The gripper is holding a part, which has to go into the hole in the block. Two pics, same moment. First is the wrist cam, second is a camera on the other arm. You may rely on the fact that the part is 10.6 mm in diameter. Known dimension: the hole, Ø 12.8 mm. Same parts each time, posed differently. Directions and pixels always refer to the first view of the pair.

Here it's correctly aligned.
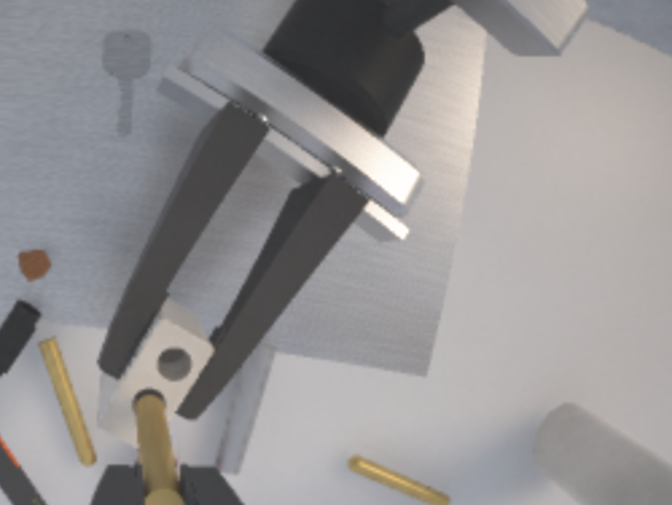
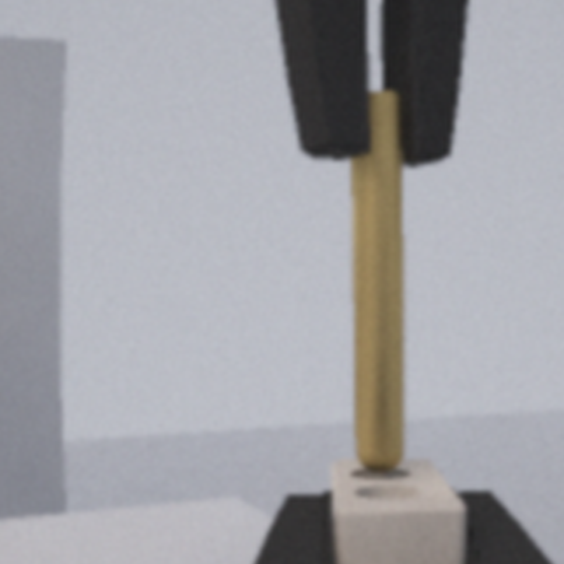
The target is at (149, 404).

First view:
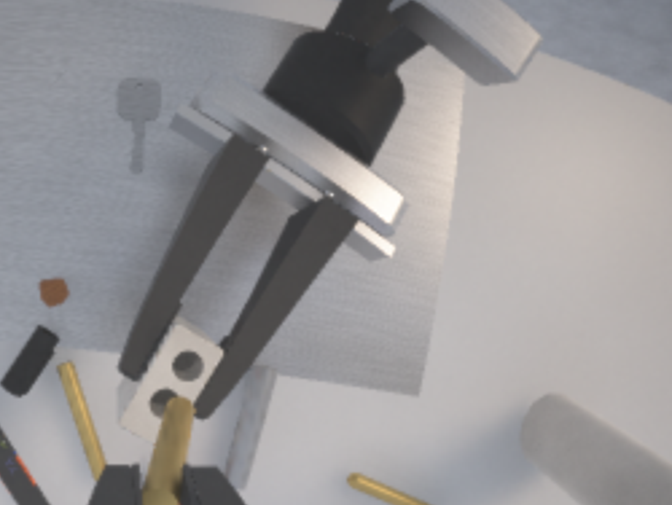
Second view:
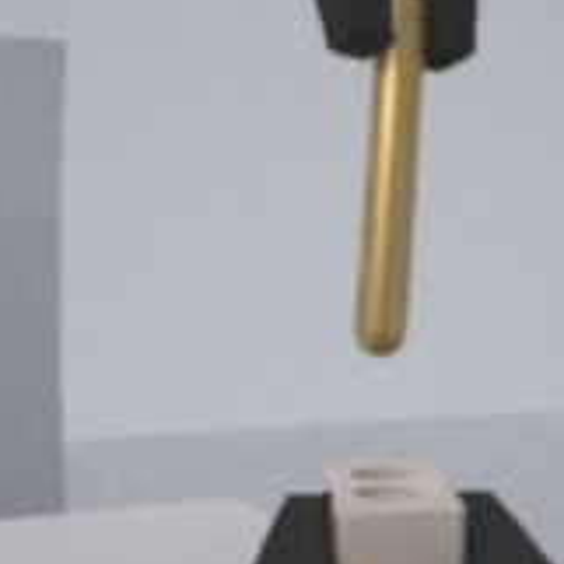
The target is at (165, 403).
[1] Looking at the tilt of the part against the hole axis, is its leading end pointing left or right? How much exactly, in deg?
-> right, 9.6°
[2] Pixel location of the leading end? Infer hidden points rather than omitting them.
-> (180, 406)
